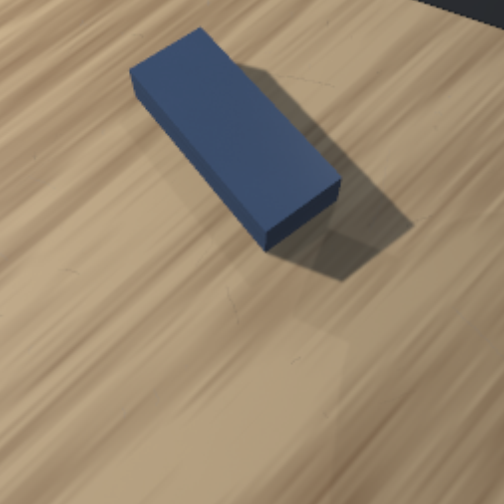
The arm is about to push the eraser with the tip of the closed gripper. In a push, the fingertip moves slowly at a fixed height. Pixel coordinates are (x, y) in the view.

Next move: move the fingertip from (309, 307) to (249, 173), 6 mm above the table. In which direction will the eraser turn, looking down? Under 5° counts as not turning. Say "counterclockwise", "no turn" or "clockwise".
no turn
